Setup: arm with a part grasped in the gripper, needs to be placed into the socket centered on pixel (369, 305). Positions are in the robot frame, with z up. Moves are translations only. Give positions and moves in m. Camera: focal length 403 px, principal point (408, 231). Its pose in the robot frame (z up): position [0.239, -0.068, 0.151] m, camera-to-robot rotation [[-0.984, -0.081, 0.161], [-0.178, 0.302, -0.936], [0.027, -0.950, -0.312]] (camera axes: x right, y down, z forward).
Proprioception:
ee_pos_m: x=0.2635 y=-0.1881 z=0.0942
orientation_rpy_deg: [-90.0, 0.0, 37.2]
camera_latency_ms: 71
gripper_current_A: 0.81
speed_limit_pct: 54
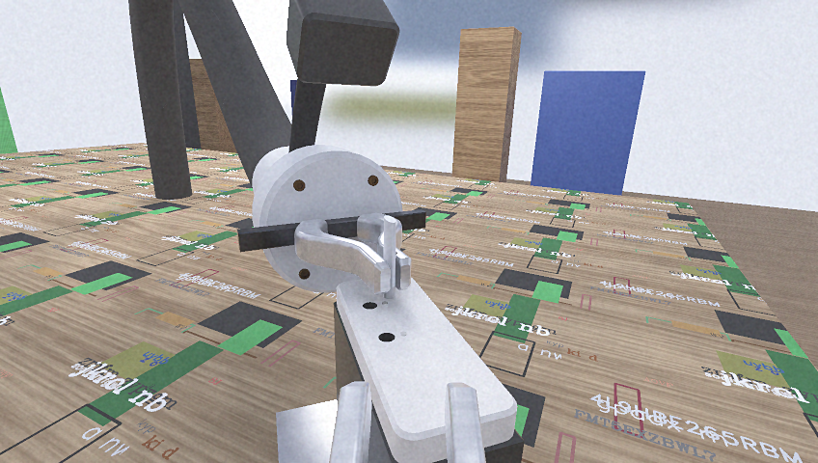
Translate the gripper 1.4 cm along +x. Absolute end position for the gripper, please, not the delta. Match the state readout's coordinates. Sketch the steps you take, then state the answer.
Now at x=0.2635 y=-0.1881 z=0.0942
Move by x=0.0140 y=0.0000 z=0.0000
x: 0.2635 + 0.0140 = 0.2775
y: -0.1881 + 0.0000 = -0.1881
z: 0.0942 + 0.0000 = 0.0942
Answer: x=0.2775 y=-0.1881 z=0.0942
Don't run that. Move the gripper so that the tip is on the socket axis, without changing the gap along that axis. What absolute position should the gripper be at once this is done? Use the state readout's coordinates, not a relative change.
x=0.2692 y=-0.1838 z=0.0942
